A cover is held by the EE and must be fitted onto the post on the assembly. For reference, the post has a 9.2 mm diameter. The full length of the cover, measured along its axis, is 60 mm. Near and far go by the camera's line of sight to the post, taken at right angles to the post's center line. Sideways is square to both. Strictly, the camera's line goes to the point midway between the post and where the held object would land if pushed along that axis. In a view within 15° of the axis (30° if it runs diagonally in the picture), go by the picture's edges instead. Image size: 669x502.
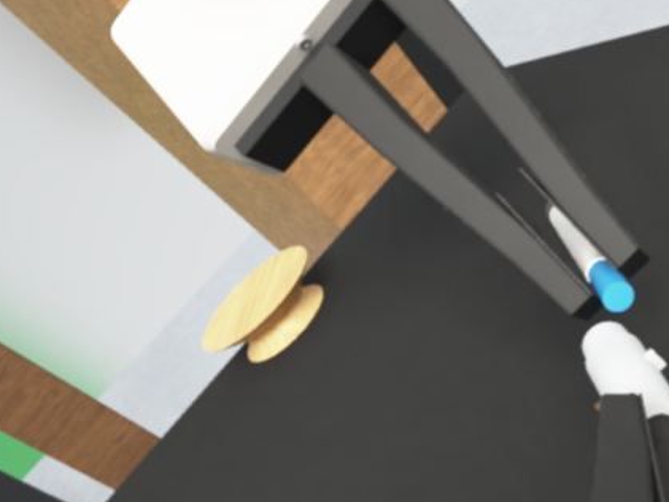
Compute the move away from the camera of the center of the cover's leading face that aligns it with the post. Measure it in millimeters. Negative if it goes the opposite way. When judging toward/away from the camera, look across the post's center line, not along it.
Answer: -9.8
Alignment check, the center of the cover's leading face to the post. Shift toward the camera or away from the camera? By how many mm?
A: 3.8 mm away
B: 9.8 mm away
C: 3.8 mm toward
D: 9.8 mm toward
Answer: D
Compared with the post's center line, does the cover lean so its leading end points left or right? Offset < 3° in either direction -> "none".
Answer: none
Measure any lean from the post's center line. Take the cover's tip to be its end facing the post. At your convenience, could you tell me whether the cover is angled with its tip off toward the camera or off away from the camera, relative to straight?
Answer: Toward
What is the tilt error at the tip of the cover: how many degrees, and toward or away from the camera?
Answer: 3.5° toward the camera
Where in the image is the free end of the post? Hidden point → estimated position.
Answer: [618, 296]
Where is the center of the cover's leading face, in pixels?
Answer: [605, 343]
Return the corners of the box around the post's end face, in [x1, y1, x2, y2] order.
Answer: [603, 282, 633, 311]
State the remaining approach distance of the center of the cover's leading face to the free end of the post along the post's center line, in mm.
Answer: 2.4 mm
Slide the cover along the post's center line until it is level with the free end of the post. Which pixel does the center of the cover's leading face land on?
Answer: [604, 340]
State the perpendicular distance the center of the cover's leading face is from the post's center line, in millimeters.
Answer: 14.2
